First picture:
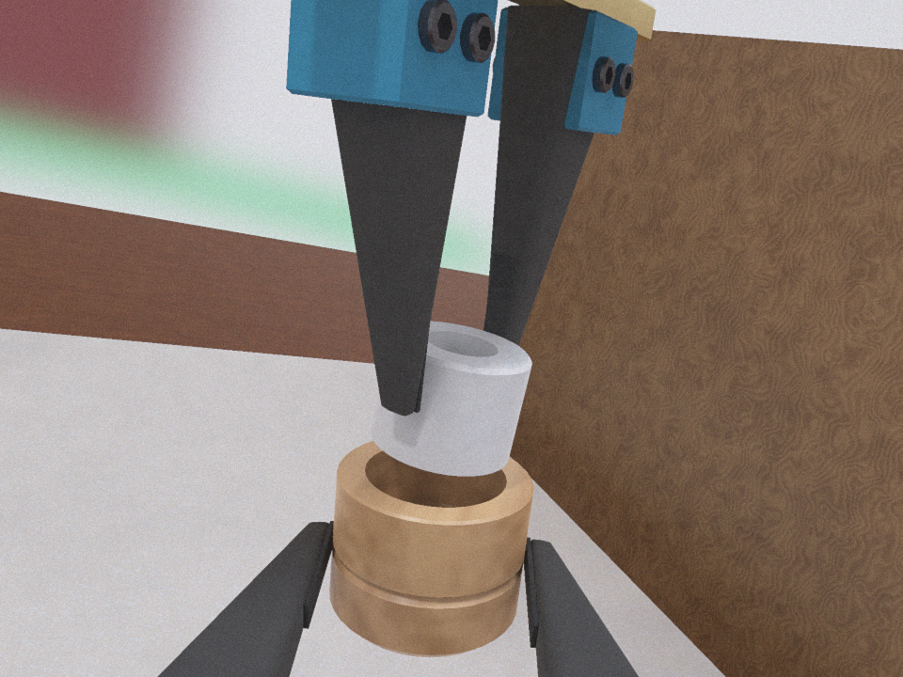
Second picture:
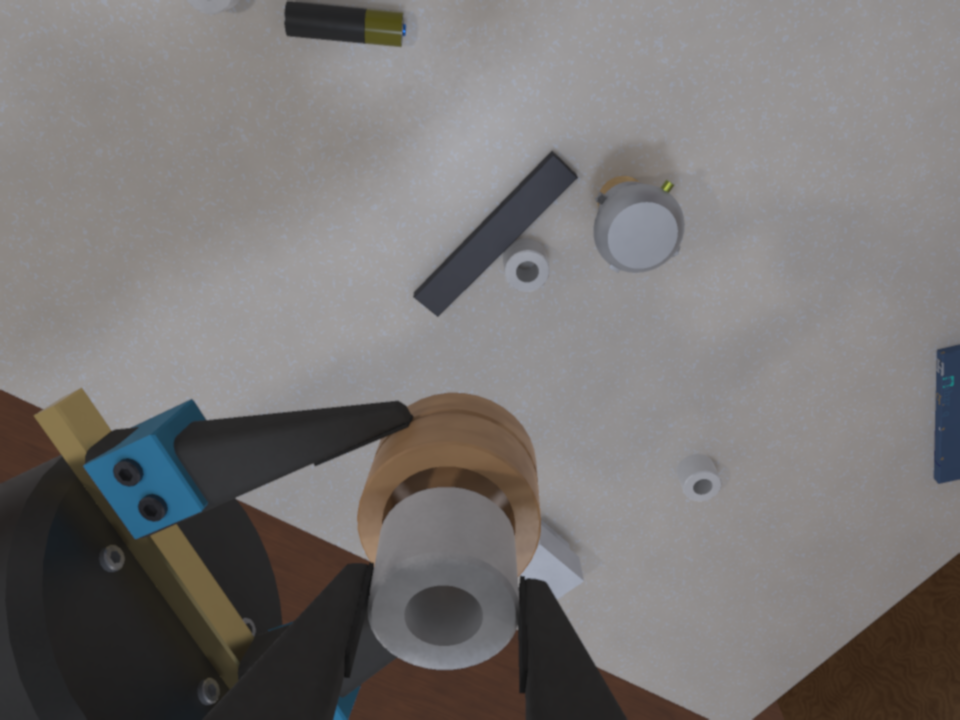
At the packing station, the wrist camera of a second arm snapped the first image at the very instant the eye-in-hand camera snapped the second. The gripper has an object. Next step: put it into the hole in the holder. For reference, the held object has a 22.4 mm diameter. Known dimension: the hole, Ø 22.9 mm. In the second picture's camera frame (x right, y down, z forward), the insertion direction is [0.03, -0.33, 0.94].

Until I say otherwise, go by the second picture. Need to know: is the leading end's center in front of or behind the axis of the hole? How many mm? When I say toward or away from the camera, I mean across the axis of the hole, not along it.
0.1 mm behind

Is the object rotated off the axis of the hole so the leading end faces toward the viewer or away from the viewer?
Toward

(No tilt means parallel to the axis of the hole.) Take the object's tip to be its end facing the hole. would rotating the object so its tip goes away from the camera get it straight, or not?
yes

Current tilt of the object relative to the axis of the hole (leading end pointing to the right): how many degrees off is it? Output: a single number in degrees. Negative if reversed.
-3

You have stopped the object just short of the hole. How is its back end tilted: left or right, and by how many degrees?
Right, 3°
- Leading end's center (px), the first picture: (440, 441)
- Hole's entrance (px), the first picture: (436, 473)
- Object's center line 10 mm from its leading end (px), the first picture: (452, 383)
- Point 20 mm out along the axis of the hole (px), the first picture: (448, 354)
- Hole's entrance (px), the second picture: (448, 526)
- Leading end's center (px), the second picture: (447, 544)
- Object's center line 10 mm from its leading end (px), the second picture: (445, 585)
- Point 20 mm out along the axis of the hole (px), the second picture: (439, 597)
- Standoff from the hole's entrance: 5.4 mm
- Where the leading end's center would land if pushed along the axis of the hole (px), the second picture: (449, 526)
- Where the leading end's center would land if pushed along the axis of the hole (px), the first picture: (436, 472)
